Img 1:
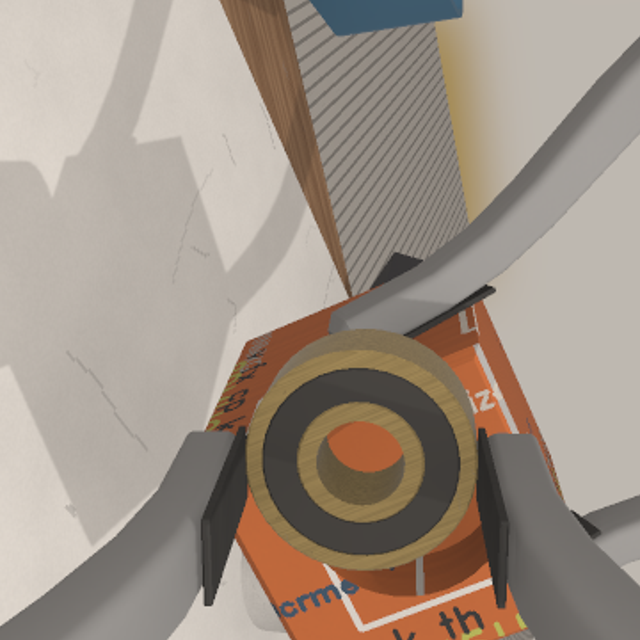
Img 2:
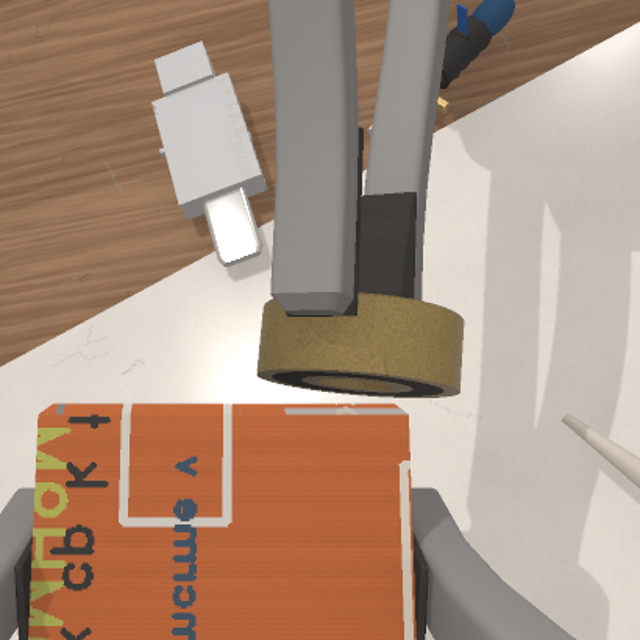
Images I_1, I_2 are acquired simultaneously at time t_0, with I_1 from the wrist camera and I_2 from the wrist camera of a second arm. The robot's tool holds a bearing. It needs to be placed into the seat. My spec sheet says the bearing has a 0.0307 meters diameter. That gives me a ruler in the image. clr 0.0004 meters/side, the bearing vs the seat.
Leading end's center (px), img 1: x=367, y=433
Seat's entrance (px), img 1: x=404, y=506
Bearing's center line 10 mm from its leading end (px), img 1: x=361, y=461
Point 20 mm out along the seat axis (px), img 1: x=404, y=587
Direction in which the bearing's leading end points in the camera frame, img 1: [0.06, -0.19, 0.98]
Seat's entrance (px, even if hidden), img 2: x=257, y=413
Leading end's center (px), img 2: x=356, y=384
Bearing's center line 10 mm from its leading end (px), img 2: x=361, y=320
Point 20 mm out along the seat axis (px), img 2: x=257, y=285
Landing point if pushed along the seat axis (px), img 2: x=357, y=413
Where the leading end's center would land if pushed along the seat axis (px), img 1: x=368, y=420
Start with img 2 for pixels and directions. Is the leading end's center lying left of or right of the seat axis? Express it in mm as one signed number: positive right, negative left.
+15.1
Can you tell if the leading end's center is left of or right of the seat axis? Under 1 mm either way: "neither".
Right
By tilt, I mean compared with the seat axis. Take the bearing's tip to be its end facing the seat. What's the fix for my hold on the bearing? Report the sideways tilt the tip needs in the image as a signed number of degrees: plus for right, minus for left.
6°
